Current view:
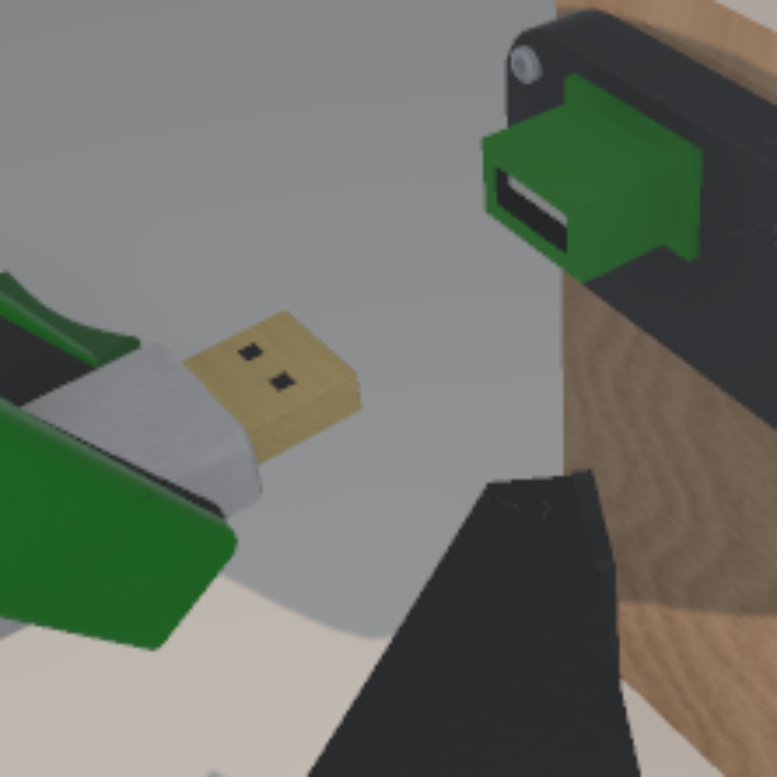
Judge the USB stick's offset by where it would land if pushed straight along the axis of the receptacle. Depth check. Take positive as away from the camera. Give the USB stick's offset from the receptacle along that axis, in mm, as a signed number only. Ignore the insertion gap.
-9.6

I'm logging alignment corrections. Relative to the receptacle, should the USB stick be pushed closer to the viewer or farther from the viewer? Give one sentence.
It should be pushed farther from the viewer.

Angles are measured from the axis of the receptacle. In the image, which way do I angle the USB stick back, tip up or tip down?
Tip down

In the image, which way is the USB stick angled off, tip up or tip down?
Tip up

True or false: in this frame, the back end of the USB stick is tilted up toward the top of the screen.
False

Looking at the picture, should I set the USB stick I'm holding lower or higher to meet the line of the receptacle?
higher

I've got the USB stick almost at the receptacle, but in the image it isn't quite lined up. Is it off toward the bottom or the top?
bottom
